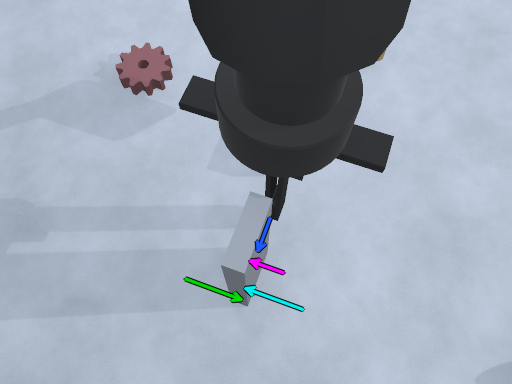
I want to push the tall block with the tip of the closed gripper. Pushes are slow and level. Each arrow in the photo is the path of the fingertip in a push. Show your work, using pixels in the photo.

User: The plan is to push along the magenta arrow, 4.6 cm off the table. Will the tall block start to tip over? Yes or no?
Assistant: Center of mass: (248, 257)
Path: (283, 272) to (250, 261)
The push is 4.6 cm up, and the edge of the base is 0.6 cm past the center of mass.
Tipping takes table friction over about 0.1, and most tables have more.
Answer: Yes
